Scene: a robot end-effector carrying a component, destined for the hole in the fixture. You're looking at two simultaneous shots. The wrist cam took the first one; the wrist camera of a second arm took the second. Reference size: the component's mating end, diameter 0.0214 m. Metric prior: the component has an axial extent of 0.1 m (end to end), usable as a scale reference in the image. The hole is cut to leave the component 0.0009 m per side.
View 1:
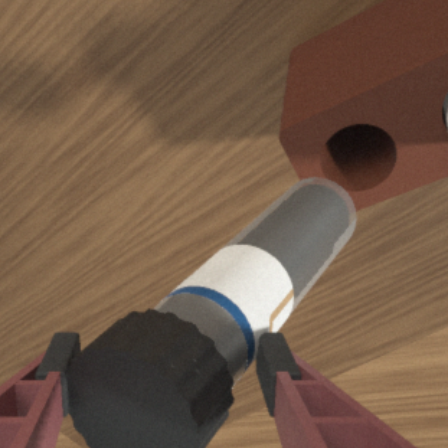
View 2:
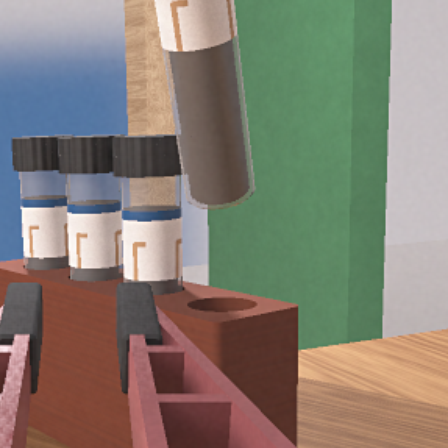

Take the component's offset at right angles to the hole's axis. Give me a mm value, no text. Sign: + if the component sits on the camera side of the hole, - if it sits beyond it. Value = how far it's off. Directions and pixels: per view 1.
4.1
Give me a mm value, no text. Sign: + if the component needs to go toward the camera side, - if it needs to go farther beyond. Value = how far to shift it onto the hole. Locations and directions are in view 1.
-4.1
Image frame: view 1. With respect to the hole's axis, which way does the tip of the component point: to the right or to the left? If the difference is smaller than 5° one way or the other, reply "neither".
Right
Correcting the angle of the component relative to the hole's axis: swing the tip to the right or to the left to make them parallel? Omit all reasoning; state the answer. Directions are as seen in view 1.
Left
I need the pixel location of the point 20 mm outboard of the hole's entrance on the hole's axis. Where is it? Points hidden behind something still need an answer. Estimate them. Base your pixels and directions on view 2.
[221, 244]
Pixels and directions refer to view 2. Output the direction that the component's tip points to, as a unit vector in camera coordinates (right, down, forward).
[0.20, 0.84, 0.51]
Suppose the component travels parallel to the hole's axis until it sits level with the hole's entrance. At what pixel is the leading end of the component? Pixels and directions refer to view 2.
[221, 312]
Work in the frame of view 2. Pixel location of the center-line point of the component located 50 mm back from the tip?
[199, 36]
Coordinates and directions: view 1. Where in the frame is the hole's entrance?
[358, 158]
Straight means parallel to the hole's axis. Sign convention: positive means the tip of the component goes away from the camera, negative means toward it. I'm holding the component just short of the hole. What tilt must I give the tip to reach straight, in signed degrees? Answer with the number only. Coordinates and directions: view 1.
-13.3
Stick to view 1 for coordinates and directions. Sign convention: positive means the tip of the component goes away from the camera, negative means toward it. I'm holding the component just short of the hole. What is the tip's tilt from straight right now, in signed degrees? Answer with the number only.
13.3
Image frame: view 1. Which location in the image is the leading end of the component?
[318, 214]
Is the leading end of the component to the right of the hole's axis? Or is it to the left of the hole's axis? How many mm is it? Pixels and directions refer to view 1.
Left, 11.2 mm
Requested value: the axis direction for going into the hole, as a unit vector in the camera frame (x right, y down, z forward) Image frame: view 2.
[0.04, 0.98, 0.21]
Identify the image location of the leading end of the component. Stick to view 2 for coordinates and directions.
[220, 195]
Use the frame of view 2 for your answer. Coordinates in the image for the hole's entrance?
[222, 304]
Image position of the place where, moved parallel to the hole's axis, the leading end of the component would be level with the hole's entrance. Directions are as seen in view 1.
[321, 149]
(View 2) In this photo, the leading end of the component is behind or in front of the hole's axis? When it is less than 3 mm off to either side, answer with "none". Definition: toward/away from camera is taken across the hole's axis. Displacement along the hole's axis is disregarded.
In front
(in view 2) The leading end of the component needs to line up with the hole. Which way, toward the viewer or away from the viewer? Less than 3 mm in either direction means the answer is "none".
Away
